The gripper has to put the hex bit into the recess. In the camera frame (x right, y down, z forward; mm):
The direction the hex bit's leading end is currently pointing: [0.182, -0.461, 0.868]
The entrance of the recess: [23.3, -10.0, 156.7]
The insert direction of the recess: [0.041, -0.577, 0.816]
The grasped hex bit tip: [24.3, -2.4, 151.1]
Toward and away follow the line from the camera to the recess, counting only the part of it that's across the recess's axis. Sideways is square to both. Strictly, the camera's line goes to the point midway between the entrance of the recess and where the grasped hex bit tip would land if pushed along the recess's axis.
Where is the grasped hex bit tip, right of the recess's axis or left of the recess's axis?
Right

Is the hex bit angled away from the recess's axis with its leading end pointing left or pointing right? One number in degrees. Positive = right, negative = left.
6.4

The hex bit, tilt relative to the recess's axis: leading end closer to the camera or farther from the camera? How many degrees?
Farther, 8.8 deg

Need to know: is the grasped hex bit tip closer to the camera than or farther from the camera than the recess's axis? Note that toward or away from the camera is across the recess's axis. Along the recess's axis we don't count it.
Farther
